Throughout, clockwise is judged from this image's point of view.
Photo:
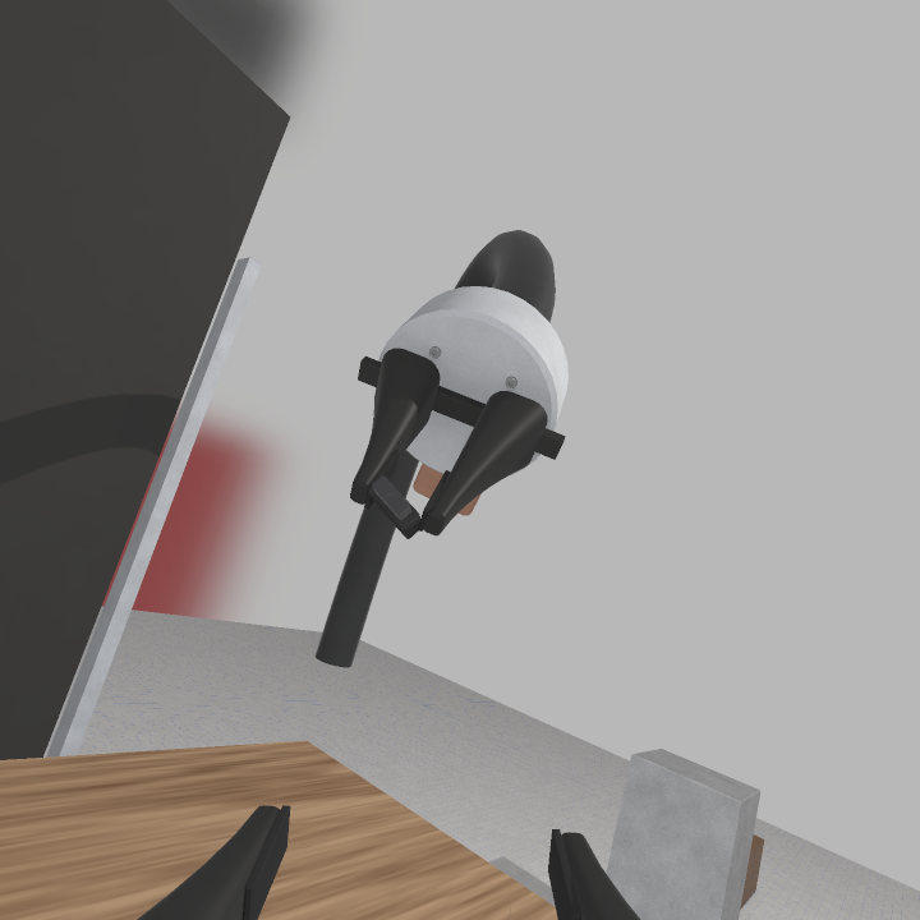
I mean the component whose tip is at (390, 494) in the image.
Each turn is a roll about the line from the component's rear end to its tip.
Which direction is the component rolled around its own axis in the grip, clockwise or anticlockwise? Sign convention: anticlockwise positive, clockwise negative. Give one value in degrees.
-24
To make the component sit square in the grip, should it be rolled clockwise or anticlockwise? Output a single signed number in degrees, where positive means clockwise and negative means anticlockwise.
-24
